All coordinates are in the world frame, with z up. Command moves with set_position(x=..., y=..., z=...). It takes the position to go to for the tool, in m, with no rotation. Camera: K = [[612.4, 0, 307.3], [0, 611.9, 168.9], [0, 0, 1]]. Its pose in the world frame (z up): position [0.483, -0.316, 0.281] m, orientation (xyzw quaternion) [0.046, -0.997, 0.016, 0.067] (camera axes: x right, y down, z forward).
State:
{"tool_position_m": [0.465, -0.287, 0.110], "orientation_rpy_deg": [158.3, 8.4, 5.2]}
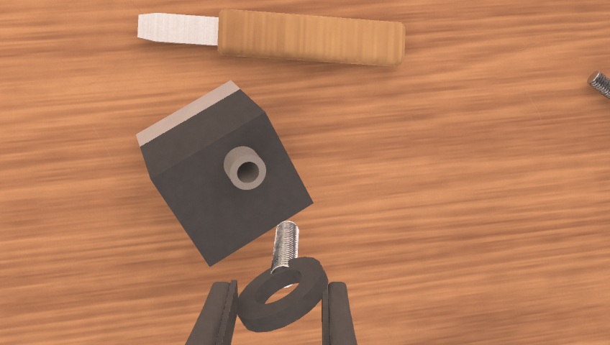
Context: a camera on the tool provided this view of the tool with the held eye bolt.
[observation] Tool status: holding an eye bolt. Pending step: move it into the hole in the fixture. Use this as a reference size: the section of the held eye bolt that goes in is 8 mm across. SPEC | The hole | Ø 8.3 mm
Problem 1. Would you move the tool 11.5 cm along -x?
set_position(x=0.350, y=-0.287, z=0.110)
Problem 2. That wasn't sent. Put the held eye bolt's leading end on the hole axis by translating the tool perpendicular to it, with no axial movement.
set_position(x=0.473, y=-0.297, z=0.116)
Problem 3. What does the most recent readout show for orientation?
[158.3, 8.4, 5.2]
